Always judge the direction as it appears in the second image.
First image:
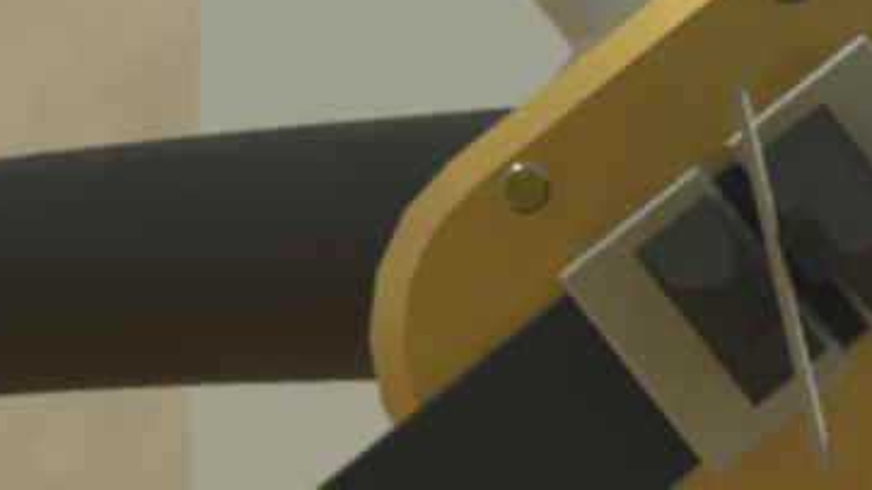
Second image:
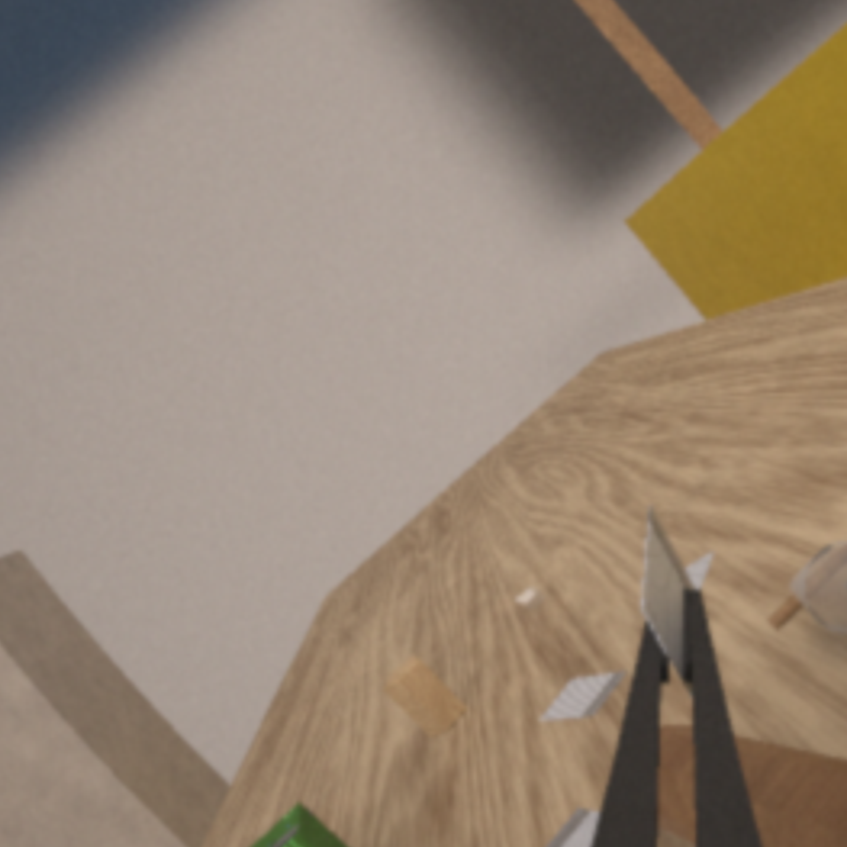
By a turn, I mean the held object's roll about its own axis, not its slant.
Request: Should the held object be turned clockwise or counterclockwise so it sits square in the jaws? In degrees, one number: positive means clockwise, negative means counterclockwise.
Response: 26
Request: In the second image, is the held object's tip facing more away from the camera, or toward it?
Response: Away
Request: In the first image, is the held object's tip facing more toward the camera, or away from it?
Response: Toward
